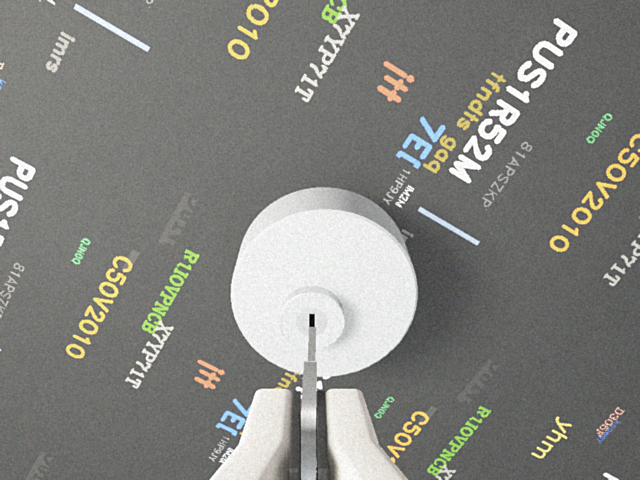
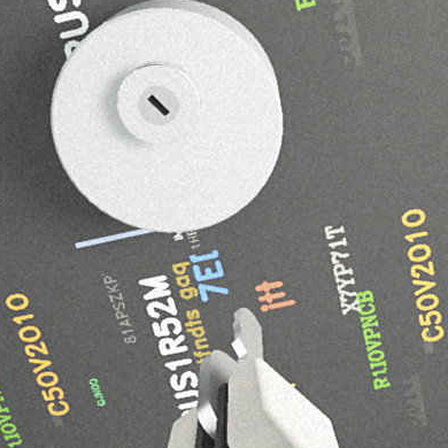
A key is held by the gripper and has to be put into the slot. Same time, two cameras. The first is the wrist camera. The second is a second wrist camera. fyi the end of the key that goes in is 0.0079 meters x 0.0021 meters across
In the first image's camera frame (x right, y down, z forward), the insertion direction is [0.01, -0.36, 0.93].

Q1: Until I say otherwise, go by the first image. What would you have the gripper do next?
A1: Move the key 43.5 mm further from the camera. Then guide it straight in.
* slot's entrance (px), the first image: [311, 322]
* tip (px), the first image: [312, 334]
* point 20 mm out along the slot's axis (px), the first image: [311, 346]
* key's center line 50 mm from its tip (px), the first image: [308, 454]
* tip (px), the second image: [246, 313]
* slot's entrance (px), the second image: [158, 105]
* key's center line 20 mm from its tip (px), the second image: [247, 358]
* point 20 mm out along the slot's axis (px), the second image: [151, 121]
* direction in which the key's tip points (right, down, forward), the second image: [-0.01, -0.34, 0.94]
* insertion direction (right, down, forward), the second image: [0.00, -0.36, 0.93]
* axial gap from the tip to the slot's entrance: 84.9 mm
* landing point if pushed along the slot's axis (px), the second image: [247, 192]
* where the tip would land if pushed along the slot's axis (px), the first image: [312, 227]
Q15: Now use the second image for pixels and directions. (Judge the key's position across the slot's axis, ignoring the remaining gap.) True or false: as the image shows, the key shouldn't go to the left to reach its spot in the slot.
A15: False
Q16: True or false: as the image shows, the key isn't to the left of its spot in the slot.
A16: True
